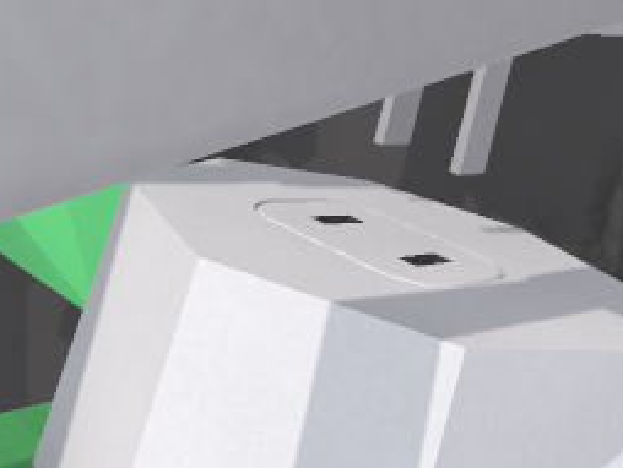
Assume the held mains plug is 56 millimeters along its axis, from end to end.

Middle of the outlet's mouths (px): (380, 238)
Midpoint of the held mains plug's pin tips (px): (427, 159)
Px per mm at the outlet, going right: 9.0
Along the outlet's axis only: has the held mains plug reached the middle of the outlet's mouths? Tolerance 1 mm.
No
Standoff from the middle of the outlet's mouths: 7.2 mm
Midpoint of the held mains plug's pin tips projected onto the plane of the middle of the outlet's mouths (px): (412, 213)
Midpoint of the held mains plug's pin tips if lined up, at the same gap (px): (398, 174)
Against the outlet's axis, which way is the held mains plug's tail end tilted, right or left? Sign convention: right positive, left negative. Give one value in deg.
-1
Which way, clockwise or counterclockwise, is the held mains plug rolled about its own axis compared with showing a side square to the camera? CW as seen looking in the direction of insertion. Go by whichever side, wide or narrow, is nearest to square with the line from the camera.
Clockwise
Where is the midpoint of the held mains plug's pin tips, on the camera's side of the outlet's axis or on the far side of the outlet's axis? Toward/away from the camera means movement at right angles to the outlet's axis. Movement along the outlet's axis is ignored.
Far side
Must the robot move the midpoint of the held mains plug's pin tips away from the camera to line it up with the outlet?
No
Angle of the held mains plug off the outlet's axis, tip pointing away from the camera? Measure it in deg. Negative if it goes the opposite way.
3
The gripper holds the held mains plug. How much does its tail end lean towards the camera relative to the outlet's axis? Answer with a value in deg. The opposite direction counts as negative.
3
